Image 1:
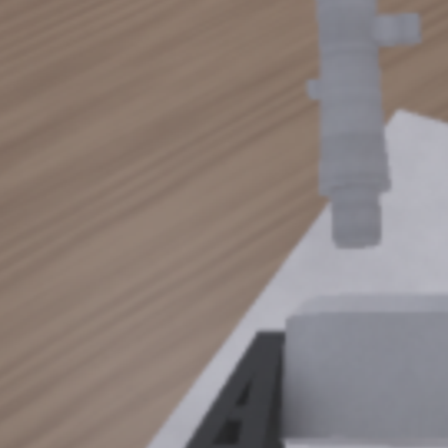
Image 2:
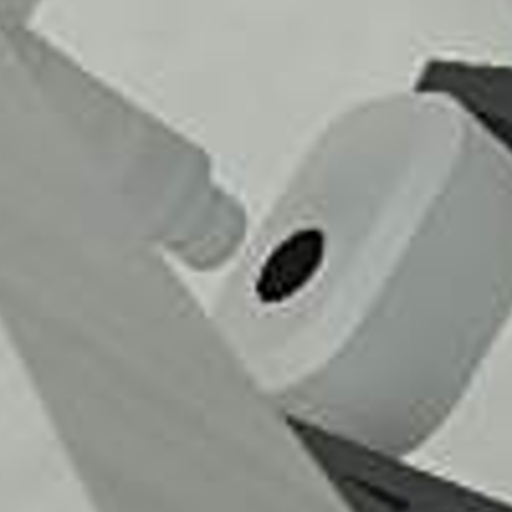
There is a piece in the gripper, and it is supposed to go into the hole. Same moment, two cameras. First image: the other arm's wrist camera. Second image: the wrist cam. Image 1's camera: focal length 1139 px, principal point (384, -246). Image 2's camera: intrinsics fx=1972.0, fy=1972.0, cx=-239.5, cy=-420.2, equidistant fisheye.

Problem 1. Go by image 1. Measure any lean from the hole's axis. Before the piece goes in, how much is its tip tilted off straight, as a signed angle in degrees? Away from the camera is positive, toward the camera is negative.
+3°
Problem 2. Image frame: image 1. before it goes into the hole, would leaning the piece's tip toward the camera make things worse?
no
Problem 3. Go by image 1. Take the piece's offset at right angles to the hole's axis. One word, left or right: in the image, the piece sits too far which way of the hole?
left
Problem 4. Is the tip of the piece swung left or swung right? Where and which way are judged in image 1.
It's swung right.
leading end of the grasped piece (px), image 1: (357, 245)
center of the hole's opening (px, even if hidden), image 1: (373, 304)
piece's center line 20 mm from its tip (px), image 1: (351, 99)
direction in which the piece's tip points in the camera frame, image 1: [0.06, 0.86, -0.51]
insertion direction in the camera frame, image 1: [-0.01, 0.83, -0.56]
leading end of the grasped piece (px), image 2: (221, 240)
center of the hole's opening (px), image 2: (290, 265)
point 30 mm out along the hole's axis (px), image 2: (52, 63)
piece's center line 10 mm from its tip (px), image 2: (142, 181)
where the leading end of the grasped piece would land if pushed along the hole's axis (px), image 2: (277, 286)
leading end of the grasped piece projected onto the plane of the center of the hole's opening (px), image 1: (356, 304)
